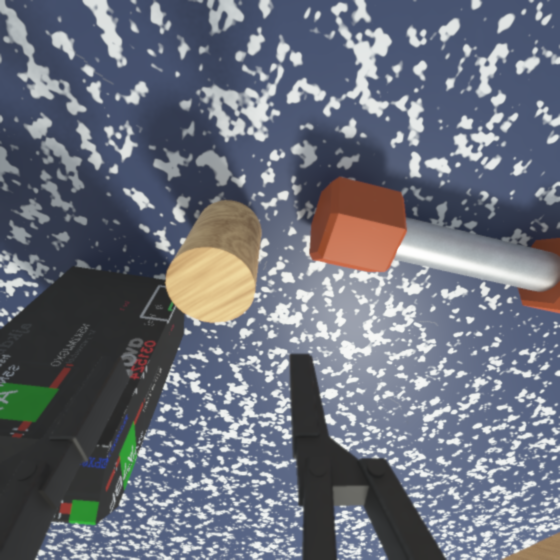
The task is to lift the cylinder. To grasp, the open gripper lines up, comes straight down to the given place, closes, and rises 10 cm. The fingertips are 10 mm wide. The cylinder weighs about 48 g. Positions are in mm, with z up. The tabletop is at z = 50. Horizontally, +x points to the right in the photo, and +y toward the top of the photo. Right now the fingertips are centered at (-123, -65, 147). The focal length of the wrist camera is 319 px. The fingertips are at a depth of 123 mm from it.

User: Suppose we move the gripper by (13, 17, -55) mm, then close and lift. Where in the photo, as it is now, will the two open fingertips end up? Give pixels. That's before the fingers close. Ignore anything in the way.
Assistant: (187, 261) and (310, 260)

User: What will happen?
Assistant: A finger hits the cylinder on the way in.

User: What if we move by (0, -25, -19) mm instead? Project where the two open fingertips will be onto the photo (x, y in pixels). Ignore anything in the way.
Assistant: (155, 375) and (287, 373)

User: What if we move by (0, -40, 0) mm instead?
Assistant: (148, 431) and (287, 429)

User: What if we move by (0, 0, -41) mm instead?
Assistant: (159, 305) and (286, 303)

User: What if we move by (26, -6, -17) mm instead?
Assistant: (202, 347) and (345, 346)

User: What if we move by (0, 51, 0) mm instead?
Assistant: (84, 246) and (291, 243)

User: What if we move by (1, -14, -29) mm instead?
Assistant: (160, 342) and (289, 340)

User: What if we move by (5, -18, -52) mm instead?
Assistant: (180, 319) and (294, 318)
